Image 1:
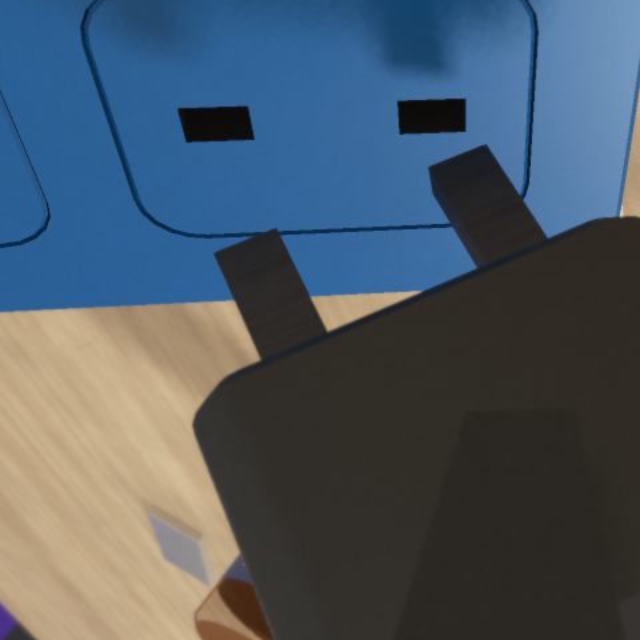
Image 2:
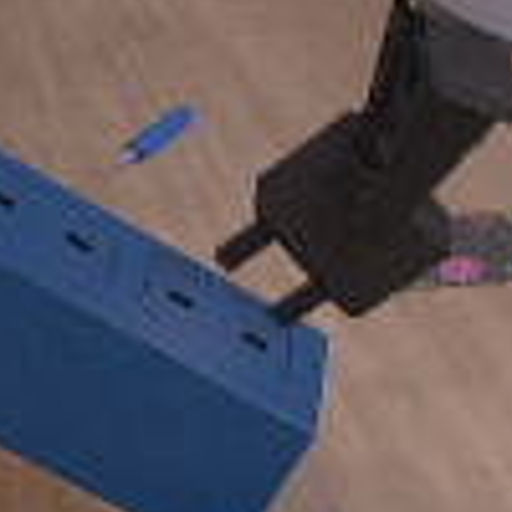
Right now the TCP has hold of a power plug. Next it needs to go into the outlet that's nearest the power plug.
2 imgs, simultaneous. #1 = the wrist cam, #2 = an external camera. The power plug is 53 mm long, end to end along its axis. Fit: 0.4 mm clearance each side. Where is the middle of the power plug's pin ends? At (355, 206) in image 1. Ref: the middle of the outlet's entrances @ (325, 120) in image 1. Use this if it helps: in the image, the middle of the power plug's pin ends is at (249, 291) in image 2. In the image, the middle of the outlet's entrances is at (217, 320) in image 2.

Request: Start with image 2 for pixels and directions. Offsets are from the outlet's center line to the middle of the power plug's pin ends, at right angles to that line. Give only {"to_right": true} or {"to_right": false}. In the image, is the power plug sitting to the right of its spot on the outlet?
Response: {"to_right": true}

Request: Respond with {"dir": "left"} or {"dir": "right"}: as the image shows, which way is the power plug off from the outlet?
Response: {"dir": "right"}

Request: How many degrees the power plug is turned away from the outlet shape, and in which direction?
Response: 6° counterclockwise

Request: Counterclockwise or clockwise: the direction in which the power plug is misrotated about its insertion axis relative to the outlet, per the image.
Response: counterclockwise
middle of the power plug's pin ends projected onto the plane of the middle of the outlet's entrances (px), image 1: (353, 121)
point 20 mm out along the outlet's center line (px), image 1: (325, 269)
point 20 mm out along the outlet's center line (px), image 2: (254, 261)
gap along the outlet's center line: 12.1 mm
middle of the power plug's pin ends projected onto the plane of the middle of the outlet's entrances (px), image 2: (227, 326)
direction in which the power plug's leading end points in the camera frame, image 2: [-0.80, 0.46, 0.38]

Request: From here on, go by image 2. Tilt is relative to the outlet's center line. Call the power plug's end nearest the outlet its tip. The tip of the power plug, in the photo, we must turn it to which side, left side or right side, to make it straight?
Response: right

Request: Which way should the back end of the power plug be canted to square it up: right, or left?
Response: It should be canted left.
